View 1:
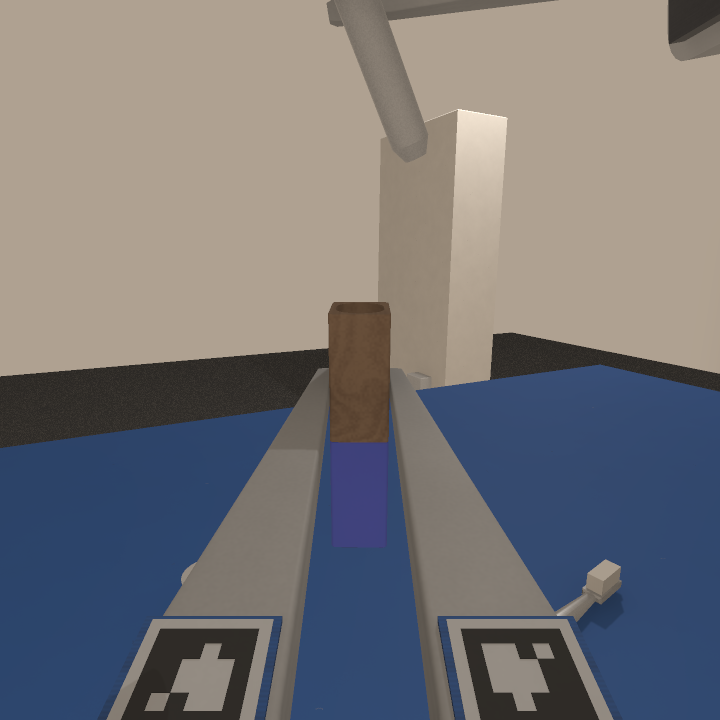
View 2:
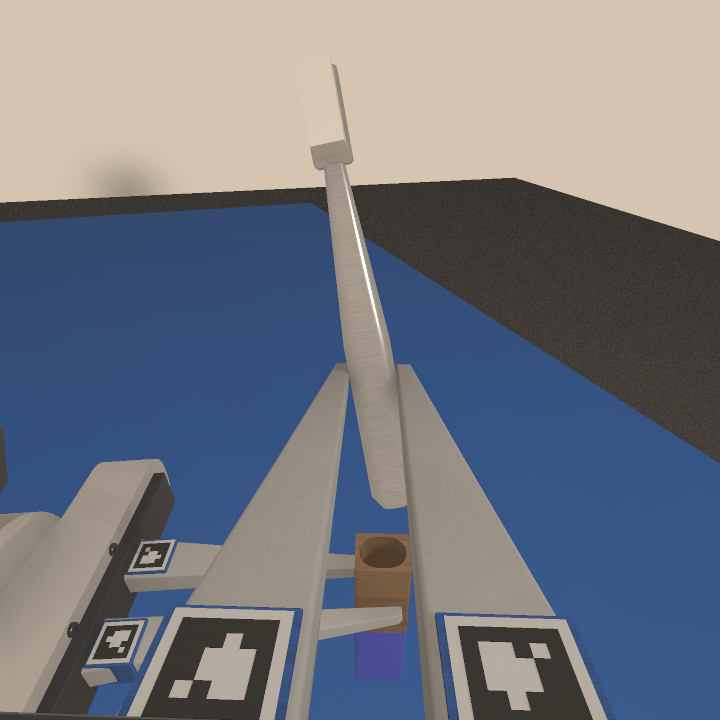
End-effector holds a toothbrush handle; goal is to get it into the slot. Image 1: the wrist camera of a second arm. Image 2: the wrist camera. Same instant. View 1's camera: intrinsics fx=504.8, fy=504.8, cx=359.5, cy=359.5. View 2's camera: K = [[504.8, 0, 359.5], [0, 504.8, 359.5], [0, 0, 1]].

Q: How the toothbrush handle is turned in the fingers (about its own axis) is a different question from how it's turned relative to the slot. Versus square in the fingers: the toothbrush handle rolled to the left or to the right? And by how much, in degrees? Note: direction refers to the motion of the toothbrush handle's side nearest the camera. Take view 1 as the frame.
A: 2° left

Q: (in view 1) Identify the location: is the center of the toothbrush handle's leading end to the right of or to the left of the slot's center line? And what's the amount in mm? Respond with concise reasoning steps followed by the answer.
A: Leading end at (415, 157), slot at (360, 307)
Gap along the axis ≈ 39.3 mm
Pushed straight in, it lands at (411, 306)
Its miss has a component of 50.9 px to the right
Scale that way ≈ 3.58 px/mm
Offset = 50.9 / 3.58 = 14.2 mm
=> 14.2 mm right

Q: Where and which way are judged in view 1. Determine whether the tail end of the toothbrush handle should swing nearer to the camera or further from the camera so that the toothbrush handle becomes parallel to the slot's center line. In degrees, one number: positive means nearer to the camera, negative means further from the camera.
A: -13

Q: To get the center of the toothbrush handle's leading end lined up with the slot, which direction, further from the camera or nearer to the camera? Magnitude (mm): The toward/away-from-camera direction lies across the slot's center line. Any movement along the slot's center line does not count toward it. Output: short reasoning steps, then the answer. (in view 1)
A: View 1: leading end at (415, 157), slot at (360, 307)
View 2: leading end at (396, 504), slot at (382, 551)
Let g be the gap along the axis, d the offset away from view 1's camera, and s the offset to the right in view 1
s ≈ 14.2 mm
In view 1 it looks 39.1 mm out along the axis: 0.99 g + 0.17 d - 0.01 s = 39.1
In view 2 it looks 3.3 mm across the axis (right is positive): 1.0 d + 0.03 s = 3.3
Solving: g = 39.1 mm, d = 2.9 mm
=> 2.9 mm nearer

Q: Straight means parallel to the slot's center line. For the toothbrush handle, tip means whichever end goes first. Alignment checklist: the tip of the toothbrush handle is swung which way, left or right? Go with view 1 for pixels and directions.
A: right

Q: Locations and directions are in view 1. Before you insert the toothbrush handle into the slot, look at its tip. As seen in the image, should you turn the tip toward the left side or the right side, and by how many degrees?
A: The left side, 24 degrees

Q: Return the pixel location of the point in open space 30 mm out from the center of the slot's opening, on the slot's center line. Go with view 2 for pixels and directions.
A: (385, 491)

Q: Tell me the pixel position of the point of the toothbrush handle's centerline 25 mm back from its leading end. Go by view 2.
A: (381, 423)

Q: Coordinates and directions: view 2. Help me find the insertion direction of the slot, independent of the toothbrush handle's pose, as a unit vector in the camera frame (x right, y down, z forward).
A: [0.00, 0.86, 0.51]

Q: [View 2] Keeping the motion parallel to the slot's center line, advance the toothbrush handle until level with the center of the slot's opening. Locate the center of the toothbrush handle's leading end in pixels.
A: (391, 587)

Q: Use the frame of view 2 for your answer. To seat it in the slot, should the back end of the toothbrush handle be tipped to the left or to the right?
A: right

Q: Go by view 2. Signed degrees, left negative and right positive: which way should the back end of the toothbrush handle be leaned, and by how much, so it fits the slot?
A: +13°

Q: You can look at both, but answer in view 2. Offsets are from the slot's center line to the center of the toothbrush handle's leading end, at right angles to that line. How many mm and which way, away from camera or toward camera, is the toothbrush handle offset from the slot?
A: 14.1 mm toward the camera.

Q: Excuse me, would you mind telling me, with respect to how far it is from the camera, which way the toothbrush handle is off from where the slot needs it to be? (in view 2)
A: Too near the camera

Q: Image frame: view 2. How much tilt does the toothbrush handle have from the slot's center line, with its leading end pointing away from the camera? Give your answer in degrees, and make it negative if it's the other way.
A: -24

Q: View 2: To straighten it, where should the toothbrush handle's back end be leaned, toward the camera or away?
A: It should be leaned toward the camera.
